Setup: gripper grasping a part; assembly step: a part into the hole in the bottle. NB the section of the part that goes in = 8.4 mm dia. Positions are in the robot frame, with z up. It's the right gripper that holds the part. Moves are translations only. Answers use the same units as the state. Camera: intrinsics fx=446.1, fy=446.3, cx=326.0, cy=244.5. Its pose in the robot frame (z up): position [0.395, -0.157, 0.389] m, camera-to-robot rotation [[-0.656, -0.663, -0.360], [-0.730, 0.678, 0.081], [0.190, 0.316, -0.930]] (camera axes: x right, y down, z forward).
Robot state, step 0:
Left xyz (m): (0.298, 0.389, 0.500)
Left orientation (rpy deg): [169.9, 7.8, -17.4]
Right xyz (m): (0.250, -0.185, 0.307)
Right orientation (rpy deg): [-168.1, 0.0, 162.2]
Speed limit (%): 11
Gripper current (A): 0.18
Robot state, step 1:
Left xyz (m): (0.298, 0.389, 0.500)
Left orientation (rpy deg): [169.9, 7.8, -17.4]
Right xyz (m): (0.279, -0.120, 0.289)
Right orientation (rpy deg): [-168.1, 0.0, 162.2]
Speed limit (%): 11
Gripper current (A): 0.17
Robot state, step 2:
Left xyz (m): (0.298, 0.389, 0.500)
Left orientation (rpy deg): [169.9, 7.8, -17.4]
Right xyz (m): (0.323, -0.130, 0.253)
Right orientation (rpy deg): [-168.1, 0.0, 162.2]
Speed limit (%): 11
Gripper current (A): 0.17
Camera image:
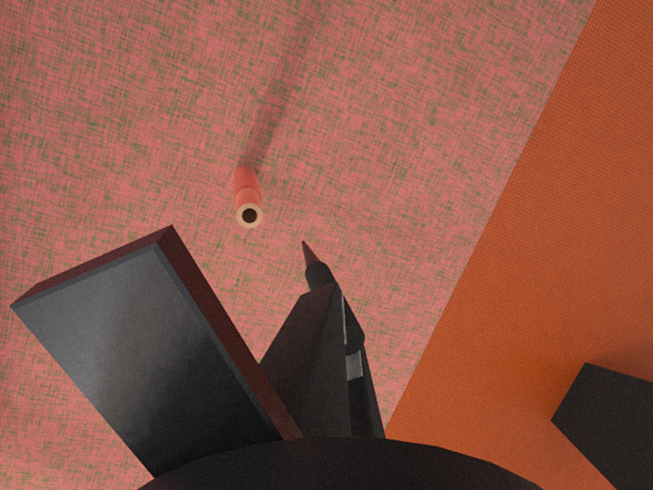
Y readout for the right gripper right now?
-0.130
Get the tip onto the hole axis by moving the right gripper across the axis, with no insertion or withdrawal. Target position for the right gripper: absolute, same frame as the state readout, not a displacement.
(0.343, -0.114, 0.253)
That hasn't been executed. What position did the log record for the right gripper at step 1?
(0.279, -0.120, 0.289)
